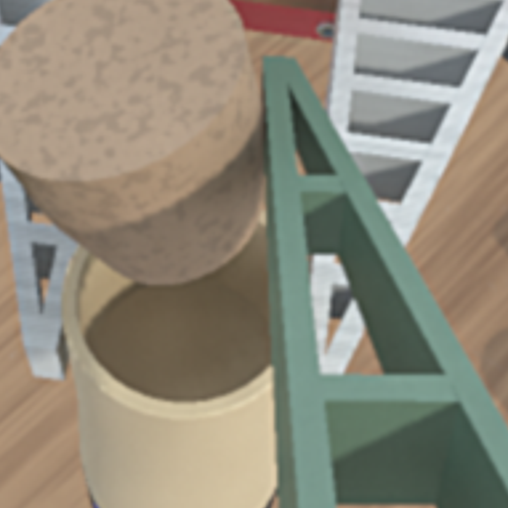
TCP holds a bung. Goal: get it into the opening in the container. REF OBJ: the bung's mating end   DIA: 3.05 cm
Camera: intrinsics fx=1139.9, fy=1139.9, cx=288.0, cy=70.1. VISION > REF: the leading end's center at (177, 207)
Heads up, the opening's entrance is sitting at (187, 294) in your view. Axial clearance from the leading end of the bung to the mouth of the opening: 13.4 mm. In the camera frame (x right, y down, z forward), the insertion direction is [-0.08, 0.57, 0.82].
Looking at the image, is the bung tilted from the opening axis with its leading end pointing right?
yes
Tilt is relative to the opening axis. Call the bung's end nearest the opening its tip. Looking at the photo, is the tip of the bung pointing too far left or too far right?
It's pointing too far right.
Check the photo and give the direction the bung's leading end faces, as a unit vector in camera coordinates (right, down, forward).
[0.20, 0.66, 0.73]
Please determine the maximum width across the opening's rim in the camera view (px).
221 px
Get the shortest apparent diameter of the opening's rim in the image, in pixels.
204 px
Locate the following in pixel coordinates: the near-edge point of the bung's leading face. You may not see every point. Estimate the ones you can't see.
(172, 284)
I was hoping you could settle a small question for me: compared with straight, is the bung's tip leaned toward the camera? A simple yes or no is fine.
Yes
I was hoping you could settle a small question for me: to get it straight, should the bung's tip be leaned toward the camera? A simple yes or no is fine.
No
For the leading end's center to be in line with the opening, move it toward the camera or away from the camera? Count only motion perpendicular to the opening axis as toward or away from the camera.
toward
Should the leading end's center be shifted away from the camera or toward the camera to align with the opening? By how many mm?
toward, 7 mm
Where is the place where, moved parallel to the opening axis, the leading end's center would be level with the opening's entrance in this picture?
(176, 251)
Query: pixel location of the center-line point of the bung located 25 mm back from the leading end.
(119, 87)
